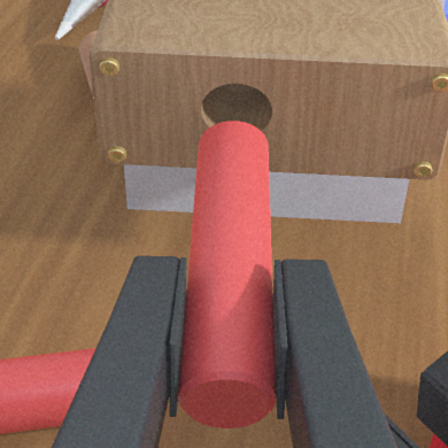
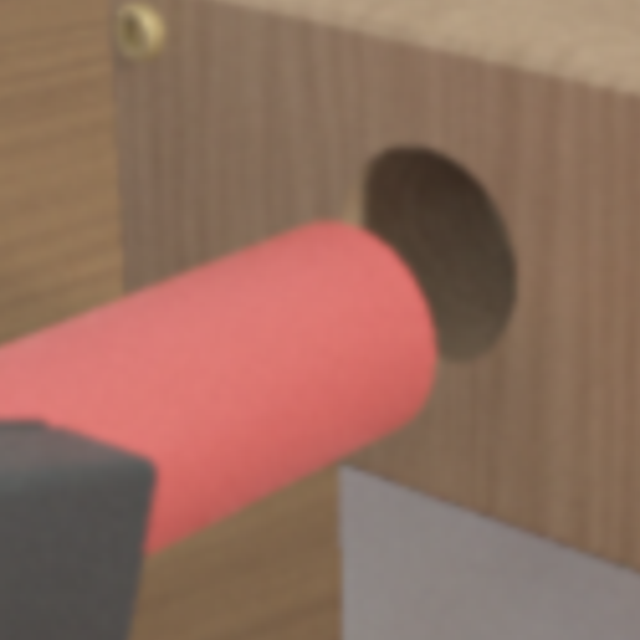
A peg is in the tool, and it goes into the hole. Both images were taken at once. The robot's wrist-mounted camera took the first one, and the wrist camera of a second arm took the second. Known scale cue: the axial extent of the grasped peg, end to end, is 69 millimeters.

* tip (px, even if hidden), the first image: [233, 144]
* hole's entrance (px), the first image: [236, 111]
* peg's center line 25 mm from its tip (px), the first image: [231, 219]
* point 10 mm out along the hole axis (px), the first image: [234, 137]
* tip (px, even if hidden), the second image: [354, 325]
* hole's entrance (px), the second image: [427, 255]
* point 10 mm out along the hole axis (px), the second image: [348, 289]
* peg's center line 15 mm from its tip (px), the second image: [231, 382]
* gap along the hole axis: 9 mm
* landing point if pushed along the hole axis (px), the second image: [424, 295]
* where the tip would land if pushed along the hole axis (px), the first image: [235, 121]

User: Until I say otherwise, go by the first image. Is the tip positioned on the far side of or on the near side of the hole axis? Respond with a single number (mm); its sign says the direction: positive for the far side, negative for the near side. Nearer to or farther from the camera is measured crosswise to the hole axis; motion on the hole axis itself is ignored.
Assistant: 4

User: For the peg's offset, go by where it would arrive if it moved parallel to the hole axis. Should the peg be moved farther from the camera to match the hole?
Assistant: No

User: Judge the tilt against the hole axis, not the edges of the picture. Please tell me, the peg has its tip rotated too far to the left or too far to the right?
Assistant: Too far to the left.

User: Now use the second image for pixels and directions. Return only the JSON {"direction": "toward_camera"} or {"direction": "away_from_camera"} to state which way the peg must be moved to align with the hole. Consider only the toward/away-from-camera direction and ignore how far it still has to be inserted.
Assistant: {"direction": "toward_camera"}

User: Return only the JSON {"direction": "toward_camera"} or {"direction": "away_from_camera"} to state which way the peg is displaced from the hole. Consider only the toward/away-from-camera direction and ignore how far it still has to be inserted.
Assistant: {"direction": "away_from_camera"}
